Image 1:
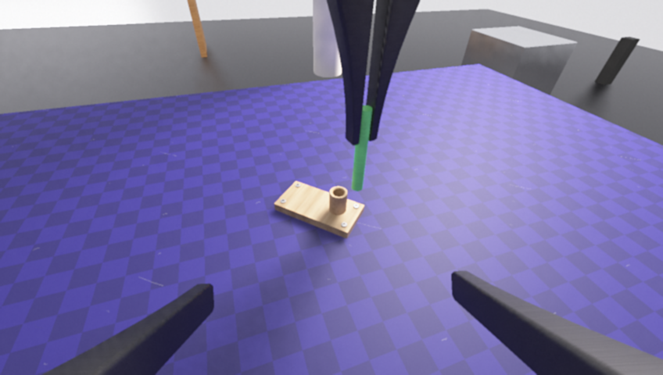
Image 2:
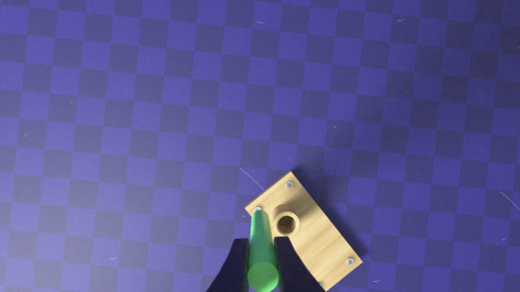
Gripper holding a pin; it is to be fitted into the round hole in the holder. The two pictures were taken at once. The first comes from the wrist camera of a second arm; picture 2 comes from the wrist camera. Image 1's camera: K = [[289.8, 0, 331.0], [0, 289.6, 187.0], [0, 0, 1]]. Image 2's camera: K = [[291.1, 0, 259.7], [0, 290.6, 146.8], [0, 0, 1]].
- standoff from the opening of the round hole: 3.3 mm

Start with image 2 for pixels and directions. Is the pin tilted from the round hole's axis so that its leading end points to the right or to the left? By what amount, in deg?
0 degrees
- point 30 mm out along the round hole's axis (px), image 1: (340, 161)
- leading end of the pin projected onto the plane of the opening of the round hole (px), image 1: (356, 190)
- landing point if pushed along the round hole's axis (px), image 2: (260, 216)
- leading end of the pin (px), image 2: (260, 218)
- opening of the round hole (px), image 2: (287, 225)

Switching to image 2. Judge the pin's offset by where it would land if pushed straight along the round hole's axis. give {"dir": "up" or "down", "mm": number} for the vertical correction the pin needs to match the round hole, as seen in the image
{"dir": "down", "mm": 4.4}

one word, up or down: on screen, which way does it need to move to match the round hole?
down
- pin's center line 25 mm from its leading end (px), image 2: (261, 232)
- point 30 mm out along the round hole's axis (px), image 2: (294, 244)
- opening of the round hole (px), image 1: (338, 192)
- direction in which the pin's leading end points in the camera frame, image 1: [-0.02, 0.76, 0.65]

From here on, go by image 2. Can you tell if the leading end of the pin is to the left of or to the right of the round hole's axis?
left

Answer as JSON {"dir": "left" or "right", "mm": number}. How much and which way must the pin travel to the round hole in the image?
{"dir": "right", "mm": 14.2}
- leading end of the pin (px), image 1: (357, 187)
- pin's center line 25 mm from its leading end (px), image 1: (359, 161)

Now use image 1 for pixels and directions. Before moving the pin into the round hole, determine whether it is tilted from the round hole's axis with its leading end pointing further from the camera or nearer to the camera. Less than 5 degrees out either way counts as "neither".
neither

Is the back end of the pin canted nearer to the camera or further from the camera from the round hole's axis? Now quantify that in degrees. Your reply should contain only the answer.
0 degrees

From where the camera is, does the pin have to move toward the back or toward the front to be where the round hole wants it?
front

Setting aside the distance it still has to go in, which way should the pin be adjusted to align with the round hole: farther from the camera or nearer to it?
Nearer
